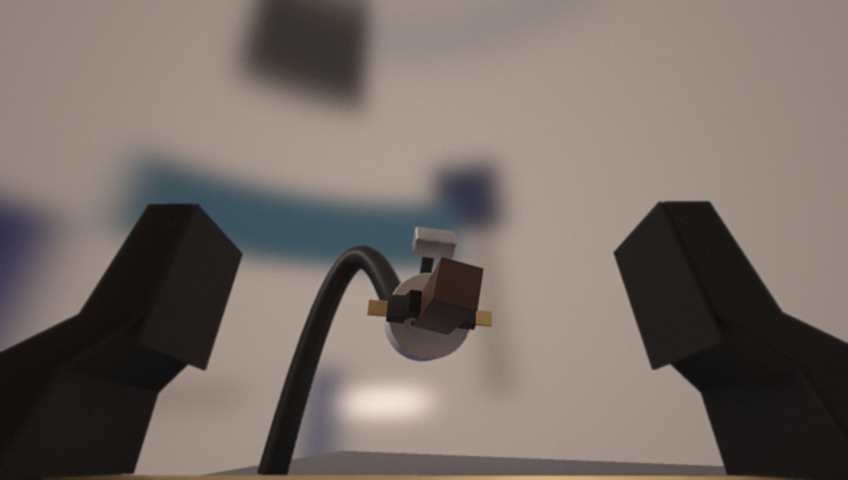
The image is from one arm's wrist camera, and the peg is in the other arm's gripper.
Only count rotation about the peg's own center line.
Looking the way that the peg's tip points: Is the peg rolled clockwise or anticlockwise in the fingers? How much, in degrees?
anticlockwise, 10°
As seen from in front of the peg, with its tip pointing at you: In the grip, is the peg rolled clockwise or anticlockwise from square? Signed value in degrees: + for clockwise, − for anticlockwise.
10
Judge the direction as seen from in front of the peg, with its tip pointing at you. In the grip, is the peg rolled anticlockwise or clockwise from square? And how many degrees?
clockwise, 10°
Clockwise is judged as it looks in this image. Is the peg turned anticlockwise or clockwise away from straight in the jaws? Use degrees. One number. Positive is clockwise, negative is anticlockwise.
10
